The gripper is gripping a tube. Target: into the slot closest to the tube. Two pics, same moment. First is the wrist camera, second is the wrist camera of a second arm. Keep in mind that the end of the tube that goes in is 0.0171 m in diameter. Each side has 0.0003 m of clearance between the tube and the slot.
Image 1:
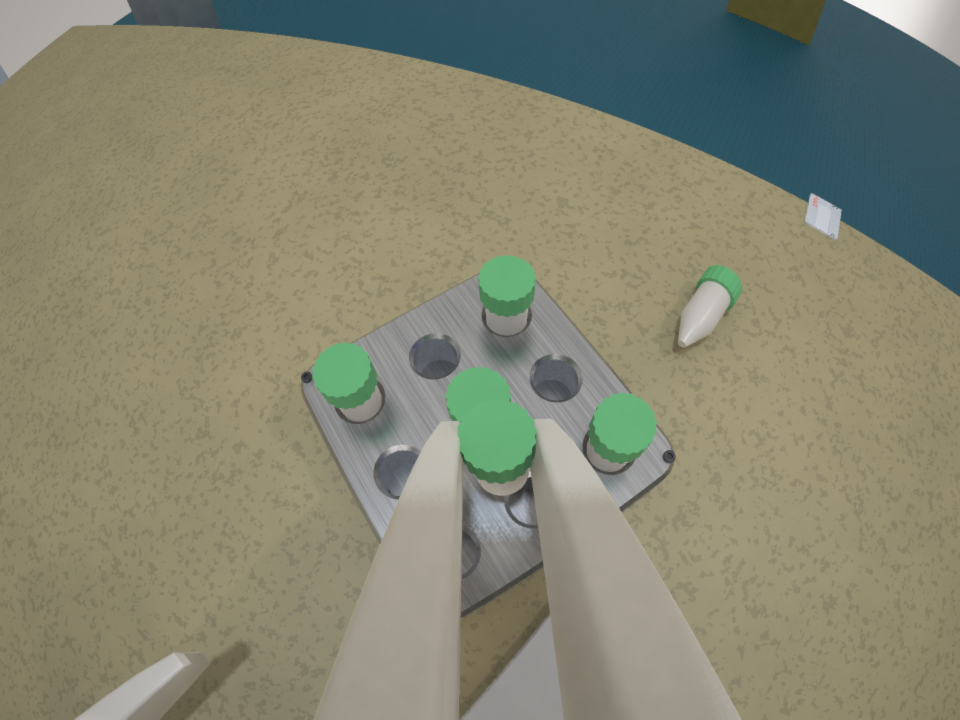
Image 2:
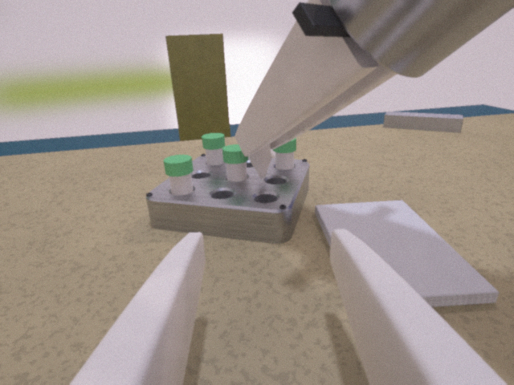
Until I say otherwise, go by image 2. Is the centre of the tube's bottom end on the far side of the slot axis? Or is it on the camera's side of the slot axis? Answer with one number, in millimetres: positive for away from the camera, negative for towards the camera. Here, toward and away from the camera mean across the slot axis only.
-3.0
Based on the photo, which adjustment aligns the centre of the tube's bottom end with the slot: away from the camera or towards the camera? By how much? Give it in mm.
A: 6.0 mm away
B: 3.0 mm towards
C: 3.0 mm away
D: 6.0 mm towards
C
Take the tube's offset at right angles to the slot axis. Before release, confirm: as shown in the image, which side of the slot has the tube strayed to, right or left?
Left
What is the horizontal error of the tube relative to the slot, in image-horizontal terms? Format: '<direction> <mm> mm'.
left 11.0 mm
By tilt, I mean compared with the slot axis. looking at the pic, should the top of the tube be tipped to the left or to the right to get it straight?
right
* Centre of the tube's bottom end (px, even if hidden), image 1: (504, 483)
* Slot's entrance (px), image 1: (533, 499)
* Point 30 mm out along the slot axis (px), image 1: (539, 478)
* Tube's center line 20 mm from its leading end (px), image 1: (501, 465)
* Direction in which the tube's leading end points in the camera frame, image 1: [0.09, 0.50, 0.86]
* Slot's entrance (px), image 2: (276, 179)
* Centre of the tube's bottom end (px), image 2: (262, 177)
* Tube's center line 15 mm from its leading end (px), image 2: (260, 160)
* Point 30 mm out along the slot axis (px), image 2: (275, 144)
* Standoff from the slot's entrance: 3.5 mm
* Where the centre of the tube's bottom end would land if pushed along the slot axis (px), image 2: (262, 181)
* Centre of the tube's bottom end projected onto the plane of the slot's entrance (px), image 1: (504, 485)
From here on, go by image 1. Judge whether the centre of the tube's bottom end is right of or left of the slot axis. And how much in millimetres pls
10.1 mm left
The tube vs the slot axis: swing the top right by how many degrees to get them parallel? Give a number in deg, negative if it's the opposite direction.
3
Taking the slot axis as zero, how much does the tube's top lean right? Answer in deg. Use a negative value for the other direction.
-3
